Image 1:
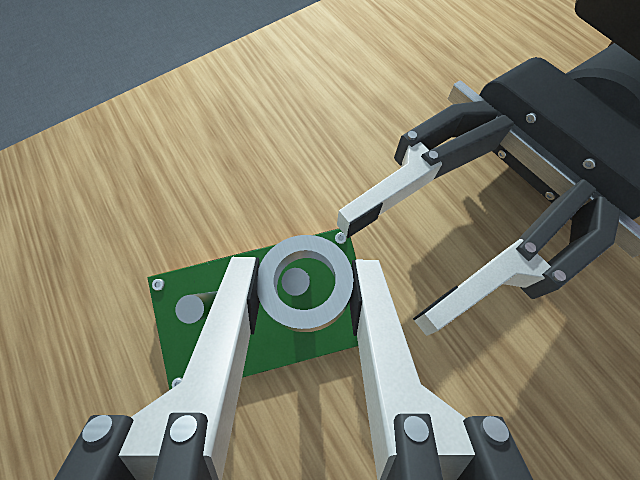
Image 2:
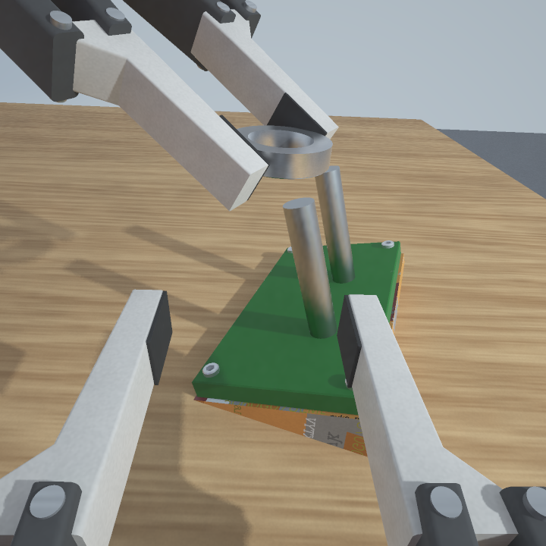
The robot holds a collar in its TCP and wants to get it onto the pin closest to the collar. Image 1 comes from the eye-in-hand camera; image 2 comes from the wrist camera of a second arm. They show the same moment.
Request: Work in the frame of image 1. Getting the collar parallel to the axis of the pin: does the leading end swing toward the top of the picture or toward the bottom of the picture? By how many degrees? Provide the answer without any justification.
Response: up, 18°
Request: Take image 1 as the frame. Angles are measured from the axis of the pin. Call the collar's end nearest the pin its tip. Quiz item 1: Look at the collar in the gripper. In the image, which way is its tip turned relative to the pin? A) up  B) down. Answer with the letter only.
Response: B
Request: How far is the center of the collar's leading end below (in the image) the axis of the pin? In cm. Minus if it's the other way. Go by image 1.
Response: 0.11
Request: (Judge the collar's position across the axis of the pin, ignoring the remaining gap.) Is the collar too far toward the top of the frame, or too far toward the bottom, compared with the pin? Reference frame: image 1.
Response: Too far toward the bottom
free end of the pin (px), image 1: [295, 281]
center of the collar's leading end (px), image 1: [306, 285]
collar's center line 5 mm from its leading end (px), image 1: [305, 280]
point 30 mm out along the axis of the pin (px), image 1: [290, 282]
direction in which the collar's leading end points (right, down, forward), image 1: [0.04, 0.41, 0.91]
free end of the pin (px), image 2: [298, 203]
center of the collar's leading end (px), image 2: [279, 161]
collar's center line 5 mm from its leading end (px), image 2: [280, 145]
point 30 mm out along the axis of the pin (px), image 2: [279, 105]
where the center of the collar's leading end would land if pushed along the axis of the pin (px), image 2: [288, 207]
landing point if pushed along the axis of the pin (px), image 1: [307, 284]
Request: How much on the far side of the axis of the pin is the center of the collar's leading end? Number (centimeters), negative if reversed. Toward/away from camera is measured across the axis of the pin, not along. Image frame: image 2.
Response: -0.29
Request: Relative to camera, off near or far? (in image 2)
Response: Near
